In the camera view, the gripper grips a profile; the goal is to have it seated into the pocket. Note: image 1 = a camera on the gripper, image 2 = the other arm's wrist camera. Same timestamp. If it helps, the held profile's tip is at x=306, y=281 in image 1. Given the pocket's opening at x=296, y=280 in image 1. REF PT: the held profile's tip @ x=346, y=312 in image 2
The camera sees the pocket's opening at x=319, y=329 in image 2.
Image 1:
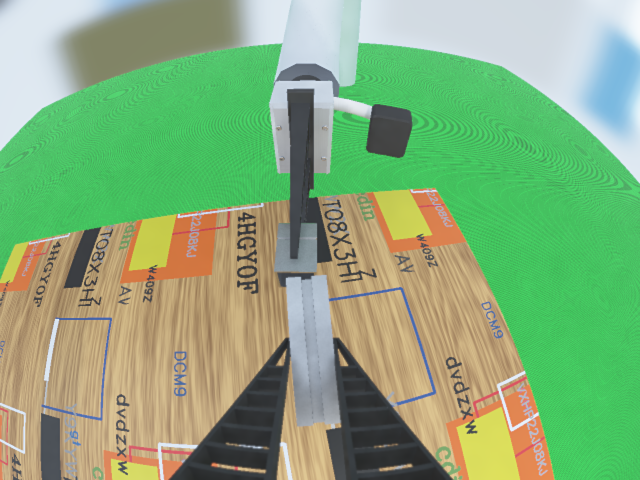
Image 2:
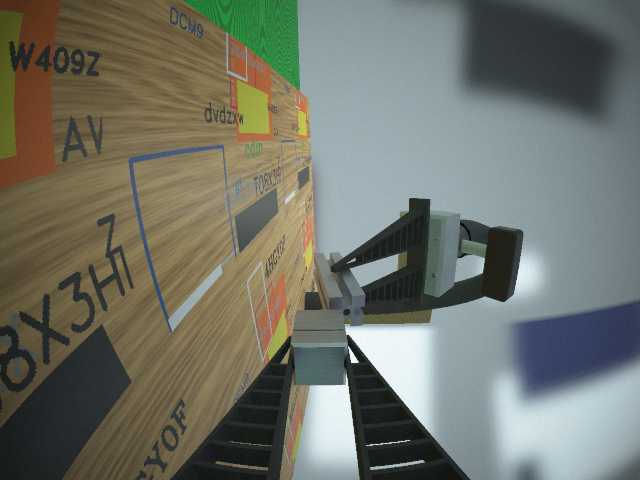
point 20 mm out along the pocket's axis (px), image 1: x=295, y=312
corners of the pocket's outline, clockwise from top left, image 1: x=276, y=272, x=314, y=273, x=314, y=287, x=280, y=286
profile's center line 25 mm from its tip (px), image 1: x=310, y=329
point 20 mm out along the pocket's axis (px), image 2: x=319, y=313
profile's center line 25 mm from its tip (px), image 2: x=338, y=292
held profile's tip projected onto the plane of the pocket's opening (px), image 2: x=348, y=318
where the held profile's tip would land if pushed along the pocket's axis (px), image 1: x=306, y=269

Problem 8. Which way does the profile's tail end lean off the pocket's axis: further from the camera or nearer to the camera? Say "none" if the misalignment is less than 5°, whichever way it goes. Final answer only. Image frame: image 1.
further

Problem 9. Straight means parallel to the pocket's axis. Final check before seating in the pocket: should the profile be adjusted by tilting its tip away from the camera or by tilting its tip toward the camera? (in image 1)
It should be adjusted by tilting its tip 7° away from the camera.

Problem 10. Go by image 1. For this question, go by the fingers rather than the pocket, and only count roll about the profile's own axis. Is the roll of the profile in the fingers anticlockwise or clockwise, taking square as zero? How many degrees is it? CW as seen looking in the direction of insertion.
0°

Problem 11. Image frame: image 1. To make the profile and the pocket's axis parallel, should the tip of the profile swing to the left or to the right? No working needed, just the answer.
right

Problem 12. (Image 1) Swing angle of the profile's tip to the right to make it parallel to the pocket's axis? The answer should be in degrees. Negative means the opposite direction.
6

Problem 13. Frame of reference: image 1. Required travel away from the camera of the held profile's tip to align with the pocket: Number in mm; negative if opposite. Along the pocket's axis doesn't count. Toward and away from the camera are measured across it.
15.5

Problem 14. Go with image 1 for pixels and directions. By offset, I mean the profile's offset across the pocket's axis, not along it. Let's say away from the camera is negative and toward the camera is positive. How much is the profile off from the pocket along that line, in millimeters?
+15.5 mm

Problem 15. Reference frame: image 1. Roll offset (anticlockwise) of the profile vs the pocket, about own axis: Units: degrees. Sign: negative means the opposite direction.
0

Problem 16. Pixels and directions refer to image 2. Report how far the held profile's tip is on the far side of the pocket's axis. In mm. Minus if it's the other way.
-5.0

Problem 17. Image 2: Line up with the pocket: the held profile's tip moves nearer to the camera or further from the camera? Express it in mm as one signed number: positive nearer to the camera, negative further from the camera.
-5.0

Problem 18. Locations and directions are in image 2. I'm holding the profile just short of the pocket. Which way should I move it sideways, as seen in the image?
Left.
